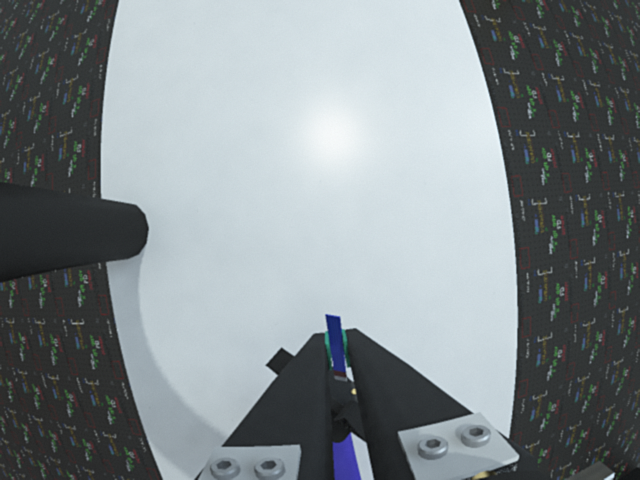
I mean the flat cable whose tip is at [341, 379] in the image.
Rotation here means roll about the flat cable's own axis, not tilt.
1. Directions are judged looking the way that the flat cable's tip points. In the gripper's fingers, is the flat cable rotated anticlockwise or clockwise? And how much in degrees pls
clockwise, 23 degrees
